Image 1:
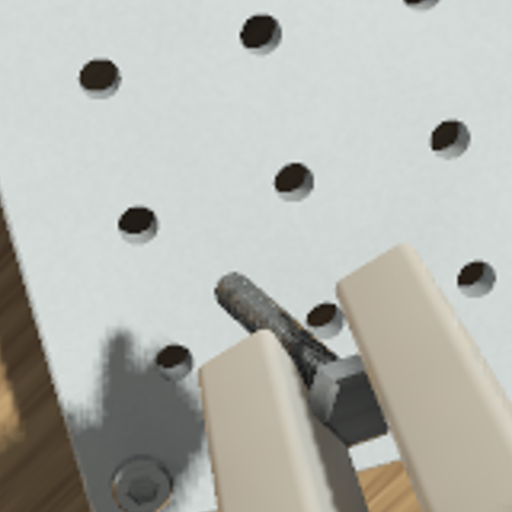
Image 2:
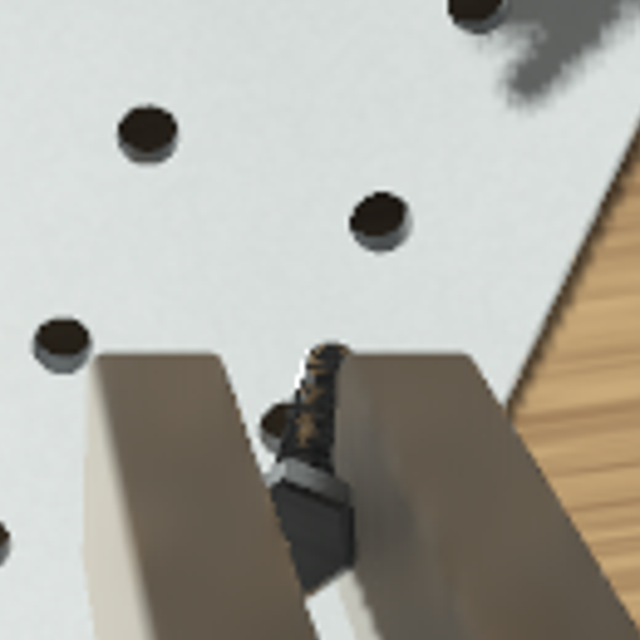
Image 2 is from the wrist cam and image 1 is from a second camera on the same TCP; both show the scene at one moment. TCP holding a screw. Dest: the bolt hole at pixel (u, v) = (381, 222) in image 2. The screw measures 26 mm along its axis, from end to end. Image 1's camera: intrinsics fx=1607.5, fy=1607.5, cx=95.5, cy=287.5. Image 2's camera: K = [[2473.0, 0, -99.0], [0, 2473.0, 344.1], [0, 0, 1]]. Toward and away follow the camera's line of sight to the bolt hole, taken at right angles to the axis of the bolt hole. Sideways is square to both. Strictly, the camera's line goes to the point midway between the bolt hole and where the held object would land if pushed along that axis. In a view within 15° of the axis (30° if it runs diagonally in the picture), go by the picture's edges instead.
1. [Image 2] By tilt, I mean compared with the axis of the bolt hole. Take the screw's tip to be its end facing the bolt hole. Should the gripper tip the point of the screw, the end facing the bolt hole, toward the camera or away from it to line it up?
Toward the camera
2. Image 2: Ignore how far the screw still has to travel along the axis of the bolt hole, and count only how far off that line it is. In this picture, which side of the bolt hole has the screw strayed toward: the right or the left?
It has strayed toward the left.
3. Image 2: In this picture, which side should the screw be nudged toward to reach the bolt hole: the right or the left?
It should be nudged toward the right.
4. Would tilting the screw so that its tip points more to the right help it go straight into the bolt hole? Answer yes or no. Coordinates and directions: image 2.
no
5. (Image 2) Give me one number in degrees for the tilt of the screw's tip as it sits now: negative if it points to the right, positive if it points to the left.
-7°
